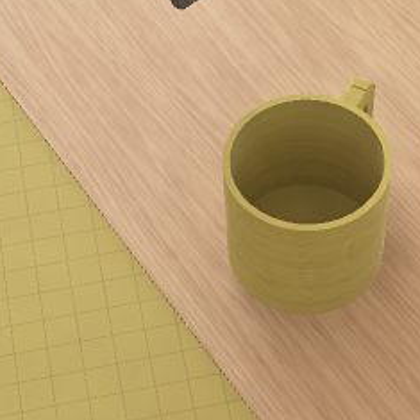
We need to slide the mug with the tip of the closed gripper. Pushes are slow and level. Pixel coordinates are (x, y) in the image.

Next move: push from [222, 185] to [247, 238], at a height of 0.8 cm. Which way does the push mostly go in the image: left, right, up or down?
down

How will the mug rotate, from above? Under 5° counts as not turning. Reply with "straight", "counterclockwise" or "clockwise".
counterclockwise
